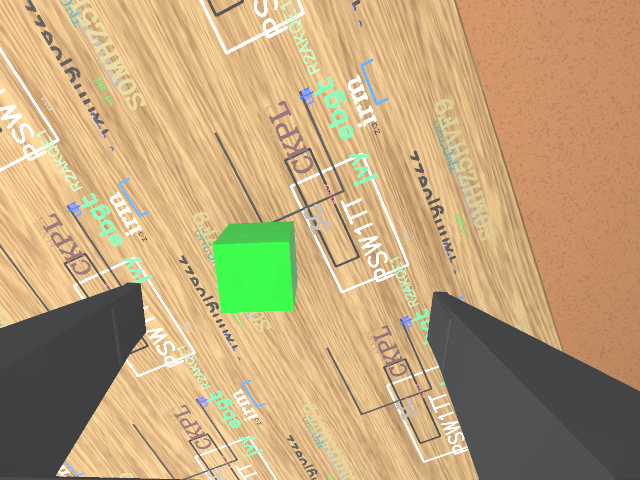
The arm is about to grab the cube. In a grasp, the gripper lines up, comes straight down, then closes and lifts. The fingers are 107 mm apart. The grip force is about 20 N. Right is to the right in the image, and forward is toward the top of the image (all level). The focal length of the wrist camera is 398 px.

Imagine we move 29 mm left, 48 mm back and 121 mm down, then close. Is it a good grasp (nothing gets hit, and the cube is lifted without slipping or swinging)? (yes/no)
yes

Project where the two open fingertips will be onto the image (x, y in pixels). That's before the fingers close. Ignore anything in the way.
[185, 287] and [337, 292]

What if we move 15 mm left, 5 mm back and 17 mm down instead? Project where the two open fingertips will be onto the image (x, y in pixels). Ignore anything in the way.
[127, 298] and [382, 305]

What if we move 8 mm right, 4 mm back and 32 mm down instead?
[192, 282] and [427, 289]
